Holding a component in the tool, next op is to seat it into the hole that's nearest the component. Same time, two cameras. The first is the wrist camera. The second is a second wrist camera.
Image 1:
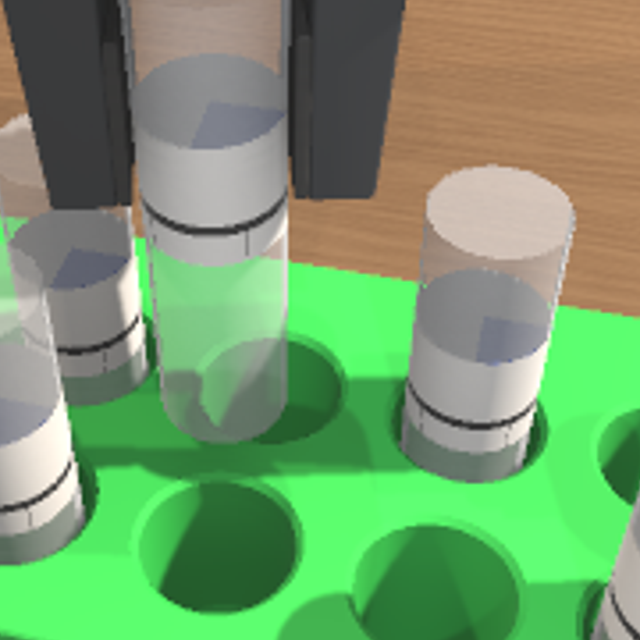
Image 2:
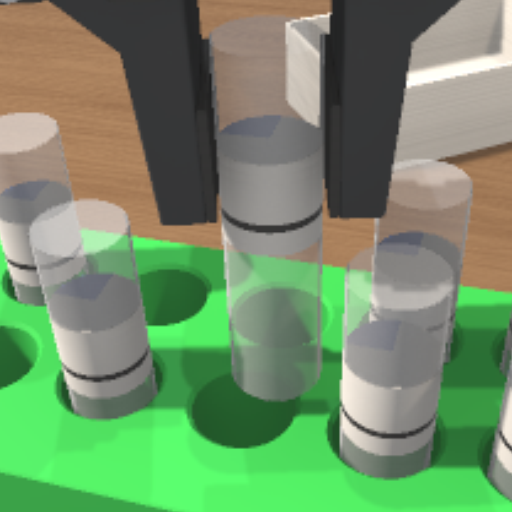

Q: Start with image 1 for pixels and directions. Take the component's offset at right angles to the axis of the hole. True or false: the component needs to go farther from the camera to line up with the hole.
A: True

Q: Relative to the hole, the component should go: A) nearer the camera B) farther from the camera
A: B

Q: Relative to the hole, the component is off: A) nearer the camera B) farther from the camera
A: A

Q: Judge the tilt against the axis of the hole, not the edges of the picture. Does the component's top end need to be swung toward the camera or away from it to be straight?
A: The top end needs to be swung away from the camera.

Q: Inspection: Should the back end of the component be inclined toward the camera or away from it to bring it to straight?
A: The back end should be inclined 2° away from the camera.

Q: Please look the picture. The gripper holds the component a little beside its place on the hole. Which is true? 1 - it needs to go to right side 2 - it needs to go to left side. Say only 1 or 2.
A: 1

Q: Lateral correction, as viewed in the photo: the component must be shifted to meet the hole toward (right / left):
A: Right
